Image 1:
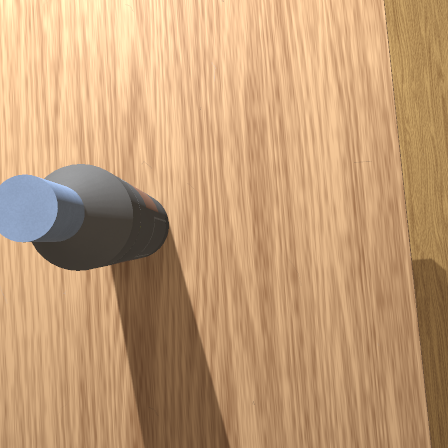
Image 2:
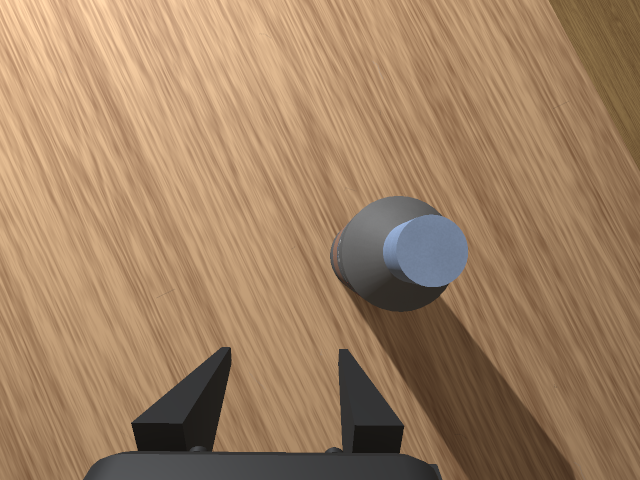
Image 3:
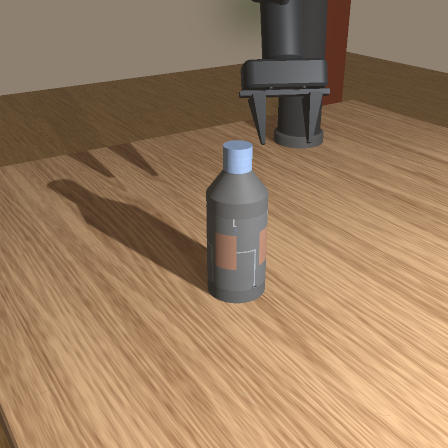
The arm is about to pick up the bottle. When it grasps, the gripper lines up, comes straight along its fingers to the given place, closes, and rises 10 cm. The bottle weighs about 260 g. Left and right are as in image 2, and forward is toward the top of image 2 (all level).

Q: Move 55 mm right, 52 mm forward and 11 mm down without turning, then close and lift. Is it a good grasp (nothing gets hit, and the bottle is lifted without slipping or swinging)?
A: Yes

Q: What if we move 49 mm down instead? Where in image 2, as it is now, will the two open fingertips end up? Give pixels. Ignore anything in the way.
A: (251, 329) and (331, 331)

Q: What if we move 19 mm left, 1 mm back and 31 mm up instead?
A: (149, 384) and (288, 386)

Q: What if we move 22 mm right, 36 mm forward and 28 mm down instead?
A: (288, 265) and (376, 267)

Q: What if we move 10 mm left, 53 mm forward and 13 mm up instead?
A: (198, 225) and (314, 228)
